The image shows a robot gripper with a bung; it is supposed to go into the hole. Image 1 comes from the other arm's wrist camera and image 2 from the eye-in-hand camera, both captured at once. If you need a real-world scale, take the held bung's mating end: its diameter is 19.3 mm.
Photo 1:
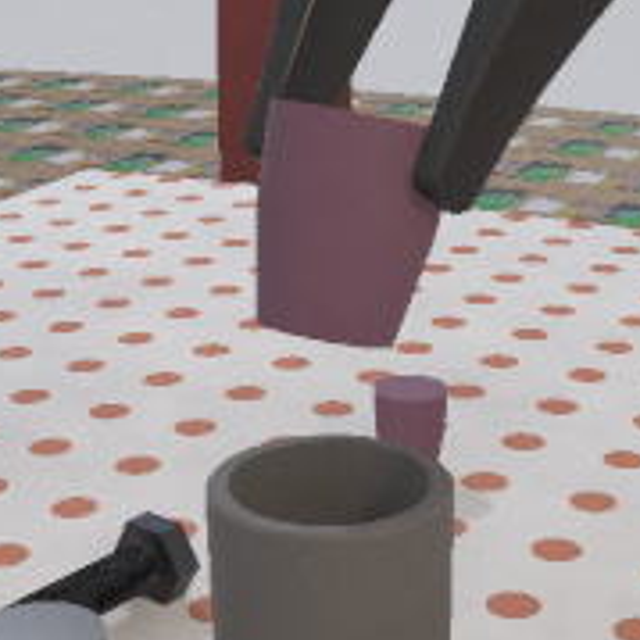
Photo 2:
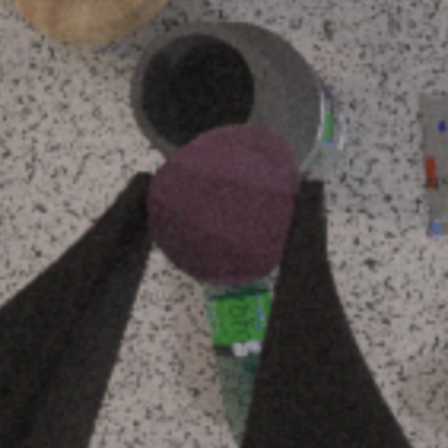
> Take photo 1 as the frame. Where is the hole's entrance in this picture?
[329, 481]
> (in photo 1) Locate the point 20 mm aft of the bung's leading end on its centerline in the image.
[359, 148]
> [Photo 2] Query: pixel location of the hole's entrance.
[197, 92]
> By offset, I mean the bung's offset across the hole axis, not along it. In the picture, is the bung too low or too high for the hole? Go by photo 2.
It's too low in the picture.
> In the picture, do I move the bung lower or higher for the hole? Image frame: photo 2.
Move it higher in the picture.
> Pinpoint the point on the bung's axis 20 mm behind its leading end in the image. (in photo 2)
[225, 208]
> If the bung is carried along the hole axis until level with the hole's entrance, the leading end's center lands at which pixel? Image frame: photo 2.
[262, 170]
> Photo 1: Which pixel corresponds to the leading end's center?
[324, 333]
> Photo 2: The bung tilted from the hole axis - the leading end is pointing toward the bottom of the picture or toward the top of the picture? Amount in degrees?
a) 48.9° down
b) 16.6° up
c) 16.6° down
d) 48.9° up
b
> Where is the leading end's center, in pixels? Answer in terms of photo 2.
[252, 169]
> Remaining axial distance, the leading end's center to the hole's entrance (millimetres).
9.4 mm
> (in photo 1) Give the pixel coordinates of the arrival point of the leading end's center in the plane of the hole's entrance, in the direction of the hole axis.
[325, 415]
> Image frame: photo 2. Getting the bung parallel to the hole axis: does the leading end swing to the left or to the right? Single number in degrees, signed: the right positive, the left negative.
-0.6
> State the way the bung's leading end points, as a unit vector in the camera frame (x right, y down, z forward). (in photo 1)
[-0.19, 0.97, 0.17]
